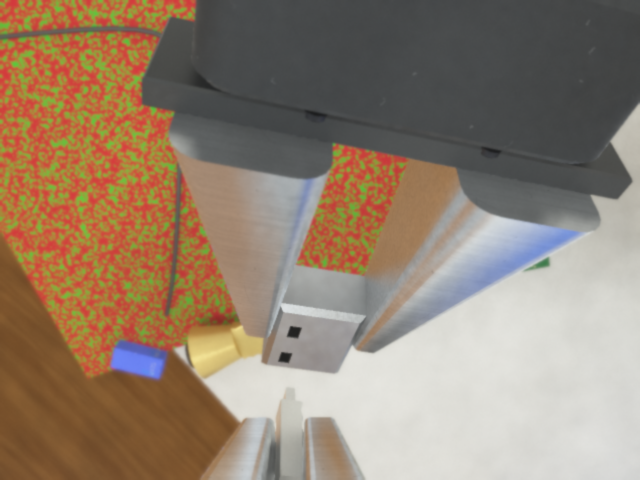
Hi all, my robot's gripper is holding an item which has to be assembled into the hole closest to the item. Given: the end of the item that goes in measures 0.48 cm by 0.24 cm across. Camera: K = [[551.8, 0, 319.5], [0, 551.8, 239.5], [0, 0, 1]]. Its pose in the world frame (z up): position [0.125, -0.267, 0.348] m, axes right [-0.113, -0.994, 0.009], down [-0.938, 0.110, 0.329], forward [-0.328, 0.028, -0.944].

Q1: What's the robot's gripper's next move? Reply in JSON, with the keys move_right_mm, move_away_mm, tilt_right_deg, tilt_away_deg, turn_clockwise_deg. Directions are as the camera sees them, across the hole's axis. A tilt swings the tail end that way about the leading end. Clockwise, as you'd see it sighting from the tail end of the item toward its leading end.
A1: {"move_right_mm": 0.6, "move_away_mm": -4.2, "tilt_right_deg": -2, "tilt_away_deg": 20, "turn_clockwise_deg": -1}
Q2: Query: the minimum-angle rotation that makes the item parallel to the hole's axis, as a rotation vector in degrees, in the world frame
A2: [-6, -20, -1]
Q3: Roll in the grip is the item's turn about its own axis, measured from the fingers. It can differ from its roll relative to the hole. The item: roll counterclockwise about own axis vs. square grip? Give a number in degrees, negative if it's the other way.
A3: -14.4
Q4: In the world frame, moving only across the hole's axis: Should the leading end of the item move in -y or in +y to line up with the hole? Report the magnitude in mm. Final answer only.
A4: -y, 1.3 mm
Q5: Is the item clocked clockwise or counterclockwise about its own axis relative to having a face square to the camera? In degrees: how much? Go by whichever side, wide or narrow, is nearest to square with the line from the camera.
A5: Clockwise, 12.3°
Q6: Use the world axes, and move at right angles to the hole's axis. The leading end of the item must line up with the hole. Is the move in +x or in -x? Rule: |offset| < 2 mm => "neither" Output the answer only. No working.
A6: +x
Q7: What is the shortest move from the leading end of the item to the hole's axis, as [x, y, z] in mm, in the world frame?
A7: [3.6, -1.3, 1.9]
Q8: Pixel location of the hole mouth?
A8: x=294, y=332
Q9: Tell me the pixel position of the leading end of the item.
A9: x=288, y=393
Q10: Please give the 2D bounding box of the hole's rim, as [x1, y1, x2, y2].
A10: [287, 326, 301, 338]
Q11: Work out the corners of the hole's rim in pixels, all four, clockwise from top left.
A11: x=290, y=326, x=301, y=327, x=297, y=338, x=287, y=336
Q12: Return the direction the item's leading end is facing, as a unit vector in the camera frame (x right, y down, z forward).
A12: [-0.05, -0.44, 0.90]
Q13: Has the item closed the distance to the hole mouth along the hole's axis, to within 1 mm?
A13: No
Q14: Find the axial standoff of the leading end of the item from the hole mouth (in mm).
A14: 16.8 mm
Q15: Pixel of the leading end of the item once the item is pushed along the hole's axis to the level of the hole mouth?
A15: x=291, y=340
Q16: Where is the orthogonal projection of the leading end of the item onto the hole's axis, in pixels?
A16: x=291, y=386
